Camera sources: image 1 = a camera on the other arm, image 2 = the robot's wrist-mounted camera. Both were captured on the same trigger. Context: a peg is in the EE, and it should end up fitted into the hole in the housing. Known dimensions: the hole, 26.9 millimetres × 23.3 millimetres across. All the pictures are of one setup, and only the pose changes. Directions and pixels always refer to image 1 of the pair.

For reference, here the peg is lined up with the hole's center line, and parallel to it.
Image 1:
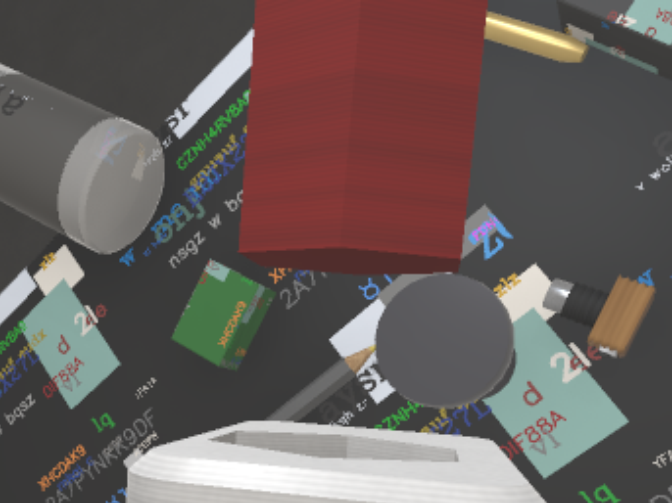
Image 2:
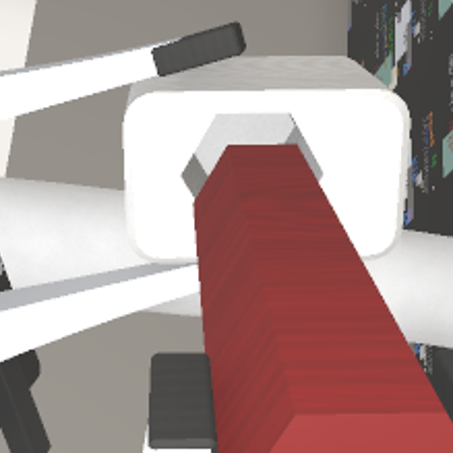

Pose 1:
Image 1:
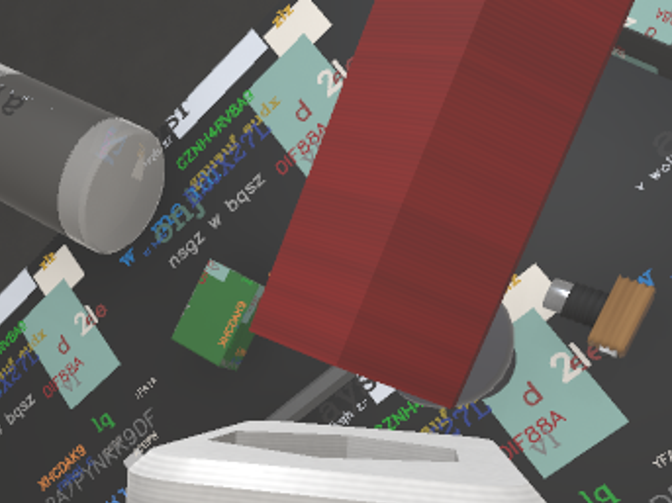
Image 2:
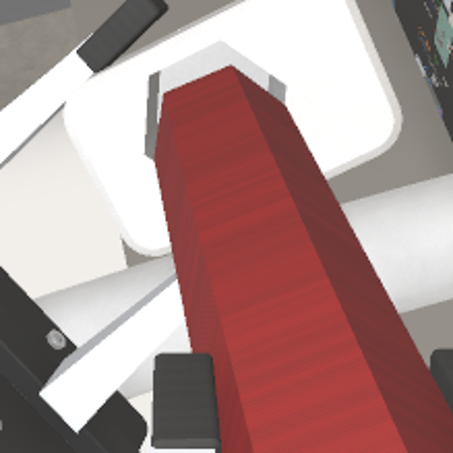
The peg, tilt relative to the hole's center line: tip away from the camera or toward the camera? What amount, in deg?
Away, 1°

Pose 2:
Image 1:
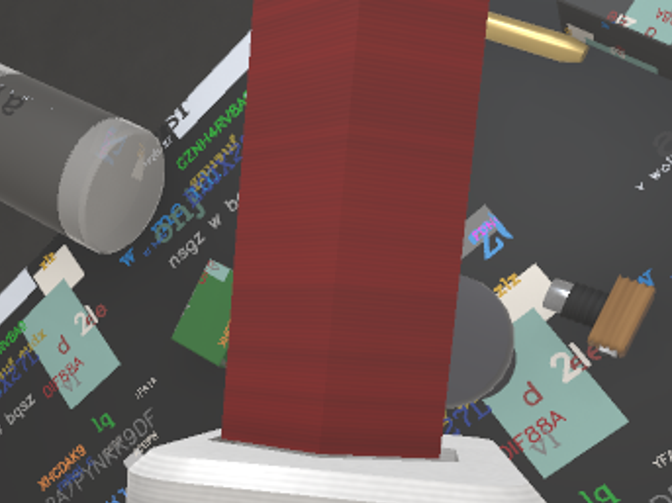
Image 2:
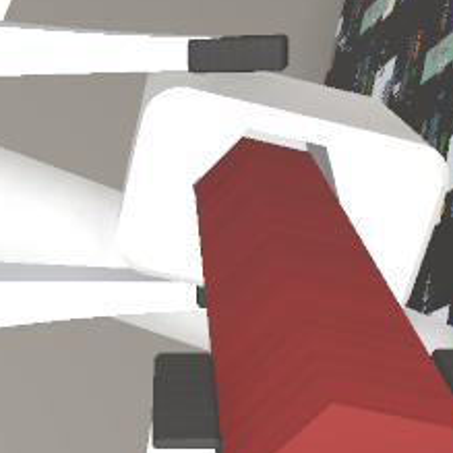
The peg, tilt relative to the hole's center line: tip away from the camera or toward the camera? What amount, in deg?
0°
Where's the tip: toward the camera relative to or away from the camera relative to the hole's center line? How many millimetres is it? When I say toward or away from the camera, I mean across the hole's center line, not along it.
Toward, 1.5 mm

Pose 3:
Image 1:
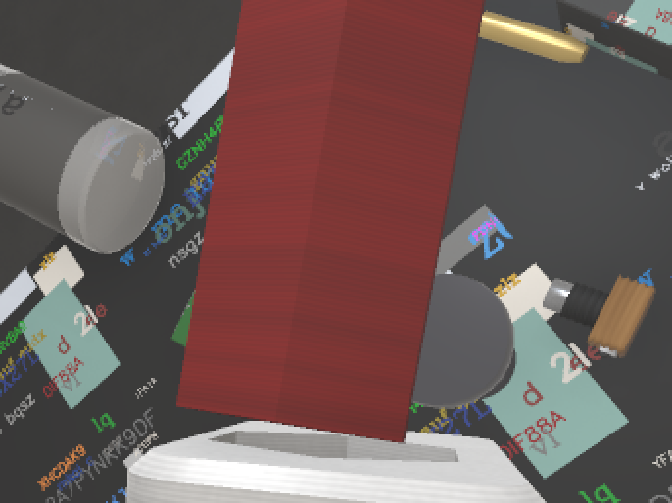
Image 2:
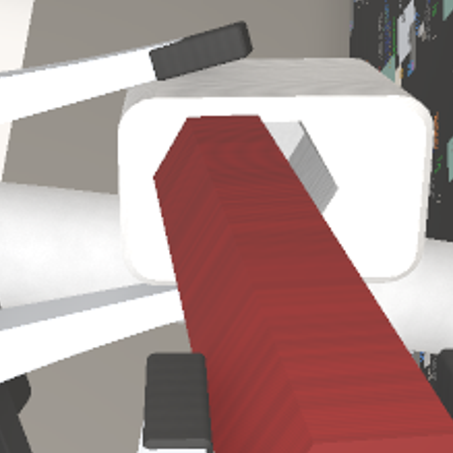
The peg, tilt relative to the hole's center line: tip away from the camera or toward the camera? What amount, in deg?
Toward, 5°
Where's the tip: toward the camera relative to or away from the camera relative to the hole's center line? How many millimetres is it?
Toward, 6.1 mm

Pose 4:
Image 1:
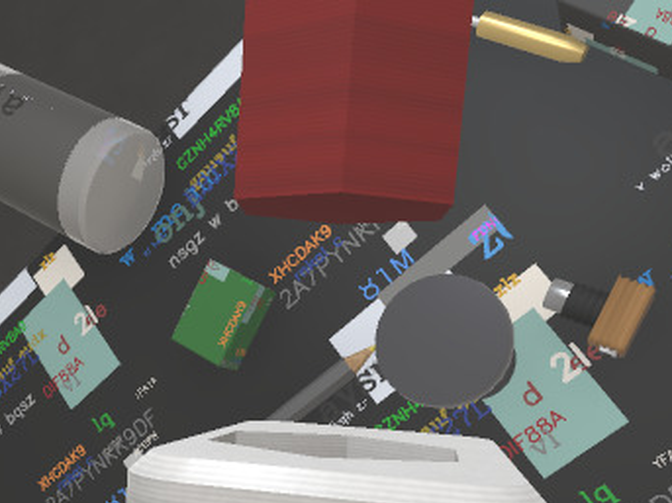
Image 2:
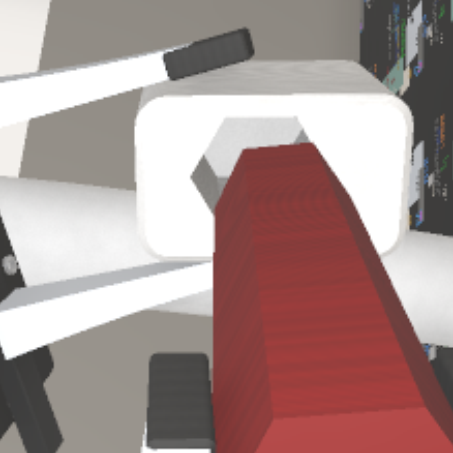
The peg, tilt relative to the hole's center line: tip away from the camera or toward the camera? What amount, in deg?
Away, 2°
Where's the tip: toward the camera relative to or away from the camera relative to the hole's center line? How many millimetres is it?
Away, 2.1 mm
